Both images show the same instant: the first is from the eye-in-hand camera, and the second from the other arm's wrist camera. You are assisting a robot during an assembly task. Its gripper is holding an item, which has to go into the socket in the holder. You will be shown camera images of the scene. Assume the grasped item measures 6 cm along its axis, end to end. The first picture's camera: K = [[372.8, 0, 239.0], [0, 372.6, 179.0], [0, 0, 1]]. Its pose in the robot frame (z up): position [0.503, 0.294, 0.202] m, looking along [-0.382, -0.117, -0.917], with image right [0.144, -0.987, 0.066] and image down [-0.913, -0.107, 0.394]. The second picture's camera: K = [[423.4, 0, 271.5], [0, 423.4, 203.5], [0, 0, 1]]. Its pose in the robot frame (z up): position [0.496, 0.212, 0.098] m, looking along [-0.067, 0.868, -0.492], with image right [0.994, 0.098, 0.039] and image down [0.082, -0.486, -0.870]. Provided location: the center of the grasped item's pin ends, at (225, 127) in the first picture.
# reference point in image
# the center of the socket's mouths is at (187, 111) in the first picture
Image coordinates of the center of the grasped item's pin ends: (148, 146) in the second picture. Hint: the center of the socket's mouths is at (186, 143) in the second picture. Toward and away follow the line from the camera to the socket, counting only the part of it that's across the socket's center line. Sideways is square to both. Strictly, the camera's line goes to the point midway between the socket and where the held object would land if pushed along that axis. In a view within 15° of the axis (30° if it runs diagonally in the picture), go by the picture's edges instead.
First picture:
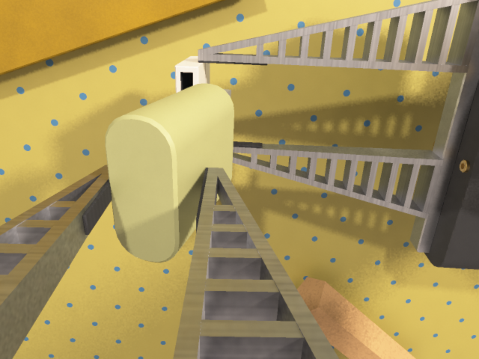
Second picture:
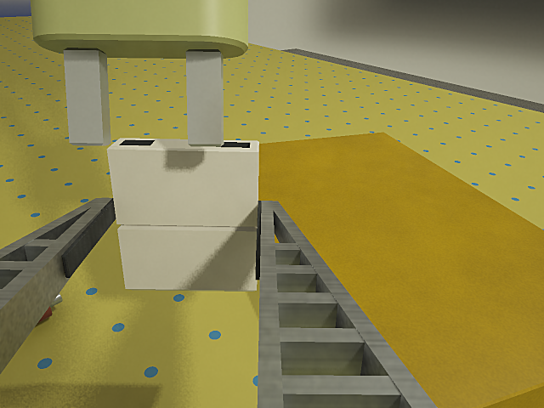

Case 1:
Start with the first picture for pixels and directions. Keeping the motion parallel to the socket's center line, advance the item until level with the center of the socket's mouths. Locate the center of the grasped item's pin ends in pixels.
(226, 124)

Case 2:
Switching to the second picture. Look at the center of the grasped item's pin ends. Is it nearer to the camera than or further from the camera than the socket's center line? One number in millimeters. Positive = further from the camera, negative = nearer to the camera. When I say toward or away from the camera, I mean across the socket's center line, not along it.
-13.3

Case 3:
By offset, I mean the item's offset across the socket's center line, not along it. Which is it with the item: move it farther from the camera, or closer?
Move it farther from the camera, 13.3 mm.

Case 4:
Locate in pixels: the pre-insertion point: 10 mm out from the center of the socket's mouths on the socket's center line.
(183, 98)

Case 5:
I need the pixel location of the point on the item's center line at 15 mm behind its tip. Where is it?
(145, 64)

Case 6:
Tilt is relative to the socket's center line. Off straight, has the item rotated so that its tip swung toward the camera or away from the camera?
Toward the camera

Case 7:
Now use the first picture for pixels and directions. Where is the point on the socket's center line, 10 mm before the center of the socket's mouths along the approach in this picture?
(182, 118)

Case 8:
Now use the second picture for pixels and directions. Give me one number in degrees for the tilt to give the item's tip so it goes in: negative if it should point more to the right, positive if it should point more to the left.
-2°

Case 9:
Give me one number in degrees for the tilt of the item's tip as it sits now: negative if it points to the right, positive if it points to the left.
+2°

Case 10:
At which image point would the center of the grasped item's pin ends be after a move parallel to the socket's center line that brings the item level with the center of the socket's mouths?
(150, 163)

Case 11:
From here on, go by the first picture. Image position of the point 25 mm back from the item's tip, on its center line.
(199, 148)
